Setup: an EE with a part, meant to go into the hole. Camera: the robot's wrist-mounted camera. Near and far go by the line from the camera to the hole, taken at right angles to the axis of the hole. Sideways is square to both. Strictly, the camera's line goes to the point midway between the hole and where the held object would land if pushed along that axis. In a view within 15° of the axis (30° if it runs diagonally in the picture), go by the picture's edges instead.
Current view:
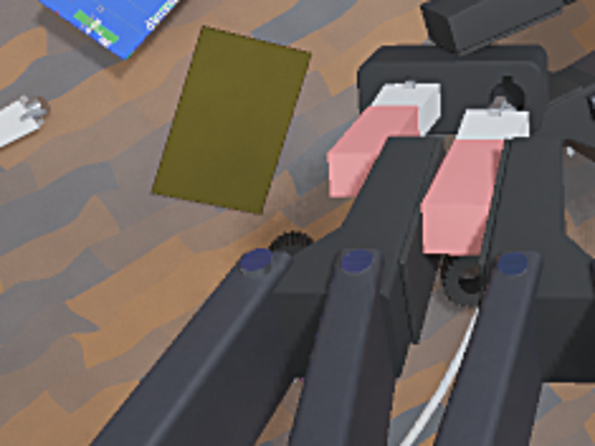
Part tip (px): x=501, y=119
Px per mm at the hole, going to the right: 4.2
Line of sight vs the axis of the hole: 20°
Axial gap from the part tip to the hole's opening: 21.0 mm
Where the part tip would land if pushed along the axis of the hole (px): x=514, y=88
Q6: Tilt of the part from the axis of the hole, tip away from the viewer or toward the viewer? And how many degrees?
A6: 1° toward
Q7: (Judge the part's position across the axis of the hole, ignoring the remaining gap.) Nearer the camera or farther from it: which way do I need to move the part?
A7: Farther from it.
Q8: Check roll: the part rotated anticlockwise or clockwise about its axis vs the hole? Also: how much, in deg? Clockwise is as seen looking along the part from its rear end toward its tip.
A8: 1° clockwise
